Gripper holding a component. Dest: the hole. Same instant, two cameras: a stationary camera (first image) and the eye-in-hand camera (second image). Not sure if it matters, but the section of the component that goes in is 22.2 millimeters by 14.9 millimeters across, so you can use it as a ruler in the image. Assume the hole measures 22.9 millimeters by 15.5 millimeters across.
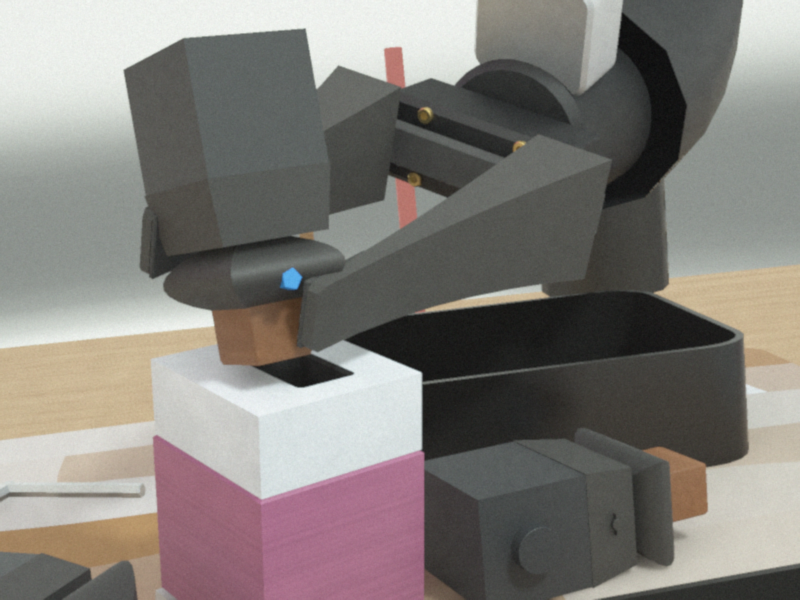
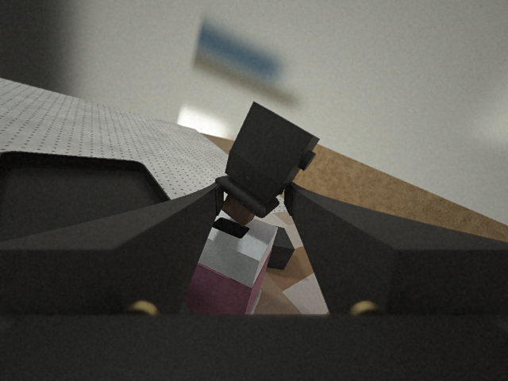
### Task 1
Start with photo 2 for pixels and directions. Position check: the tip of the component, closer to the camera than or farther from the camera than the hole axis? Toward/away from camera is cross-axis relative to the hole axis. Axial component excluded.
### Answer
farther
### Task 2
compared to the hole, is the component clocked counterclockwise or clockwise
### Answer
clockwise
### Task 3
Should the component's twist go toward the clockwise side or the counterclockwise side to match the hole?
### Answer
counterclockwise
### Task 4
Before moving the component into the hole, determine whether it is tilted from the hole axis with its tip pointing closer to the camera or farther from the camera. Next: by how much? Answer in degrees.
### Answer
6° farther
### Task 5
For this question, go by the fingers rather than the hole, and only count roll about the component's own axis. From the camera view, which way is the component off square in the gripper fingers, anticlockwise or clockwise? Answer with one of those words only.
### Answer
clockwise
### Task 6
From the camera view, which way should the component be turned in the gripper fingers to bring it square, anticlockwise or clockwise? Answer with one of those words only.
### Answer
anticlockwise
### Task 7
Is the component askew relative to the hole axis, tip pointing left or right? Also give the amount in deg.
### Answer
15° left
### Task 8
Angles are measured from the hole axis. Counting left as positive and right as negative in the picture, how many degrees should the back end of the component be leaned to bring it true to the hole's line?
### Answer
15°
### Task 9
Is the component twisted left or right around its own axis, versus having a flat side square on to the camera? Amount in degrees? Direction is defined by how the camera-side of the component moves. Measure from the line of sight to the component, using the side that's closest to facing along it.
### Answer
16° left
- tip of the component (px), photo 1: (266, 359)
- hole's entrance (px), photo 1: (300, 368)
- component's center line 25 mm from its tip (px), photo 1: (248, 257)
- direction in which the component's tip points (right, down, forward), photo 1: [0.17, 0.98, 0.06]
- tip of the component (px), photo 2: (236, 215)
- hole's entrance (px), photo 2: (230, 227)
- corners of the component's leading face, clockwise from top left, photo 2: (220, 209), (230, 204), (251, 220), (242, 226)
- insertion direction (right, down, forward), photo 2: [-0.22, 0.92, 0.32]
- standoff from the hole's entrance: 5 mm
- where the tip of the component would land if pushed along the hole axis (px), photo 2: (235, 220)
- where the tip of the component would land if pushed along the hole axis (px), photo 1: (266, 378)
